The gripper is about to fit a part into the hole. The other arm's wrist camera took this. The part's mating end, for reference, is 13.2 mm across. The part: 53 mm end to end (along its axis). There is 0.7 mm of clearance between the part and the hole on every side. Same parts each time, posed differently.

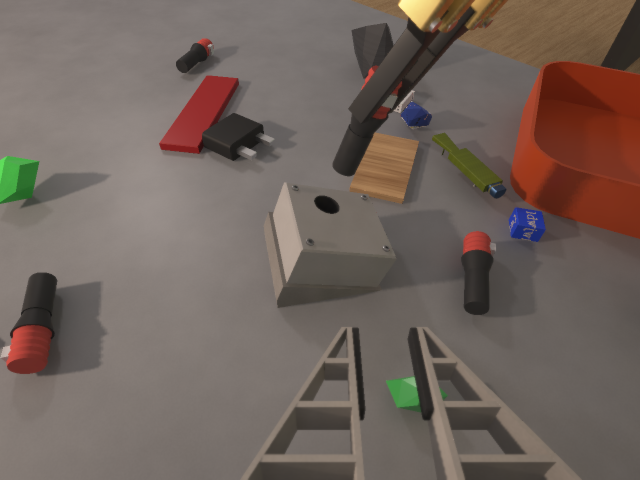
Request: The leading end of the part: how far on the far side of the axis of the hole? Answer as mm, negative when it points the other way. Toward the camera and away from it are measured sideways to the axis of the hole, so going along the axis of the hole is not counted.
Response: 0.0
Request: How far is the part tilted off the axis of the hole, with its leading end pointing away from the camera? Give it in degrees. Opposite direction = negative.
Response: 0

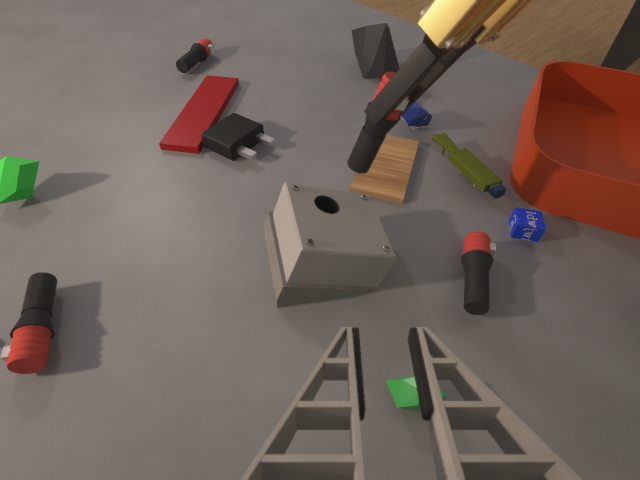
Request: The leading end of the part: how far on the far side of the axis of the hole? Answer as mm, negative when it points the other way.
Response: 17.0
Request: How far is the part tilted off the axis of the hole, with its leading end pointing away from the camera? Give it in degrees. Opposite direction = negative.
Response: 1

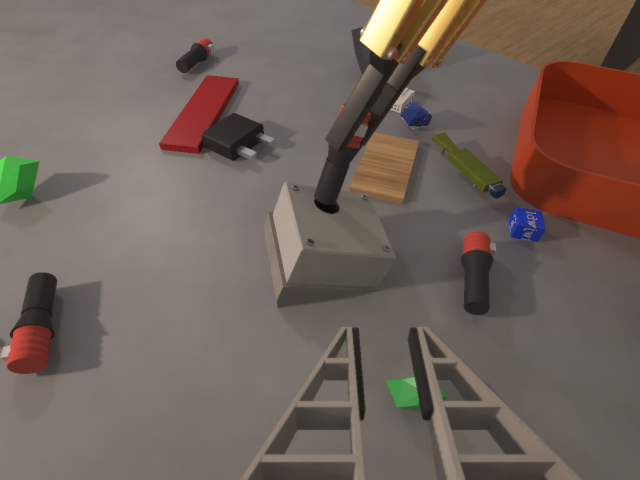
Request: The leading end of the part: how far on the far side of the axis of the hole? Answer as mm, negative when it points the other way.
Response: 1.0
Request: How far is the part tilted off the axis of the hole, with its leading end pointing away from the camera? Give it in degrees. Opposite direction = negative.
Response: -11

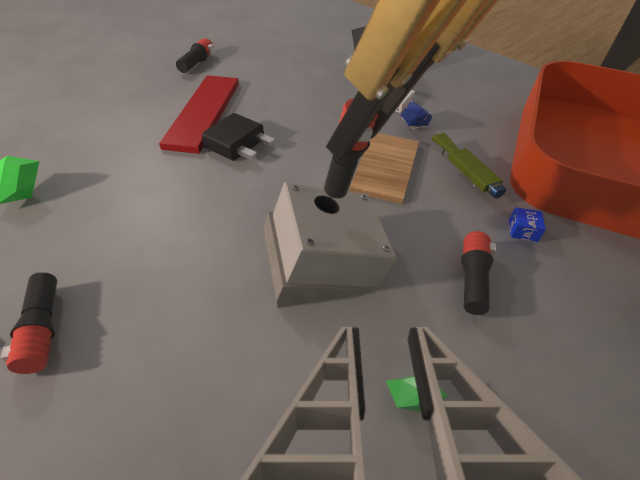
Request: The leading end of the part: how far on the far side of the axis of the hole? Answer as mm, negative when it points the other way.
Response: -2.0
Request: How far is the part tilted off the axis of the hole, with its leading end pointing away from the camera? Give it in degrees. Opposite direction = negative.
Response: 11

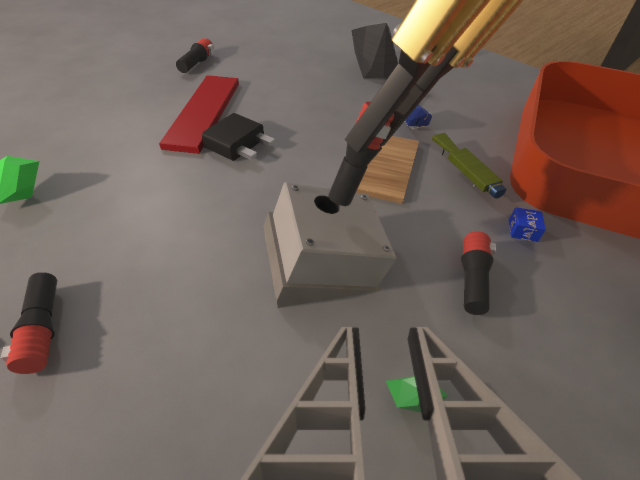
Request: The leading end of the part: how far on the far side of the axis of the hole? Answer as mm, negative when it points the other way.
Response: -4.5
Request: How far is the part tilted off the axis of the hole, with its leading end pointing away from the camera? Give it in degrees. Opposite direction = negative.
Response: -8

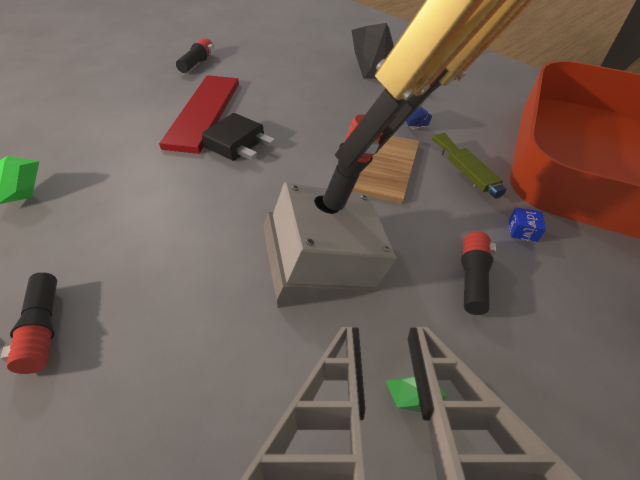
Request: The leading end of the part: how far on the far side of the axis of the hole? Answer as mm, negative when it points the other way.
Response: 1.6
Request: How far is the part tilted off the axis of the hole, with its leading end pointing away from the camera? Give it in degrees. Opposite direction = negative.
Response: 2

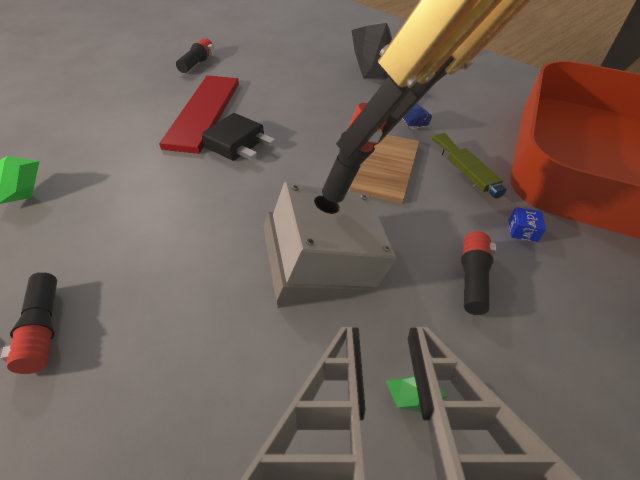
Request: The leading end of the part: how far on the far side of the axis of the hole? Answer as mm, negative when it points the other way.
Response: -0.2
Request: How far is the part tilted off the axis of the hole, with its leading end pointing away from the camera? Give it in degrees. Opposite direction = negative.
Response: 0

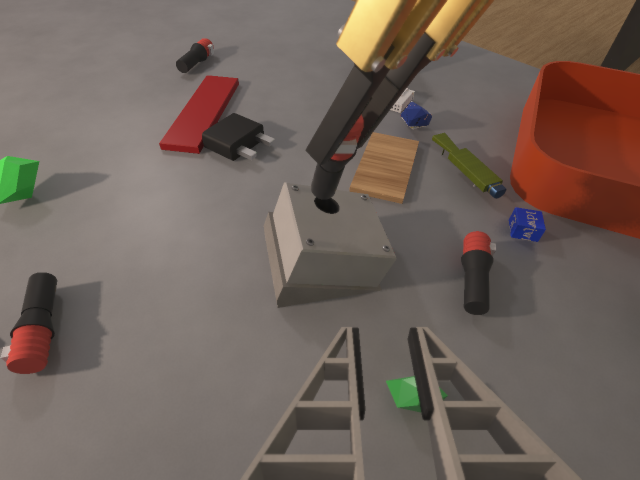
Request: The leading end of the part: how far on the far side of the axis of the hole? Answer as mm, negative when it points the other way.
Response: -10.9
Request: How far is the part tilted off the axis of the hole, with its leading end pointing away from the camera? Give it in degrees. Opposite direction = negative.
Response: 21
